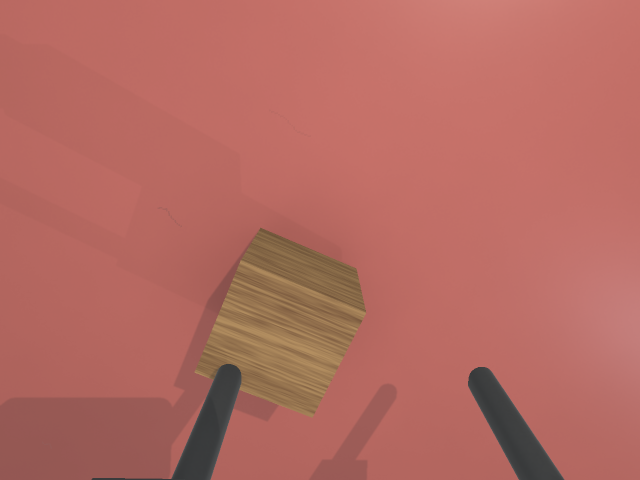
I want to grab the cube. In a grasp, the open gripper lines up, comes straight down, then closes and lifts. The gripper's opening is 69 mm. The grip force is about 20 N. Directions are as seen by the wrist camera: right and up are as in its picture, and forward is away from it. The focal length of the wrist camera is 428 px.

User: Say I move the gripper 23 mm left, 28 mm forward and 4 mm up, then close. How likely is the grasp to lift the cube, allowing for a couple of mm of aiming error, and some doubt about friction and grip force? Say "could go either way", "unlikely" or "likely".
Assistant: could go either way

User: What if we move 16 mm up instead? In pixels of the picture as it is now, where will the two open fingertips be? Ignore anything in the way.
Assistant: [241, 324] and [467, 326]

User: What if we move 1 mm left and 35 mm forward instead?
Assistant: [256, 347] and [434, 349]

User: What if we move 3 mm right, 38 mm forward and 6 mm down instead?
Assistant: [267, 360] and [442, 362]
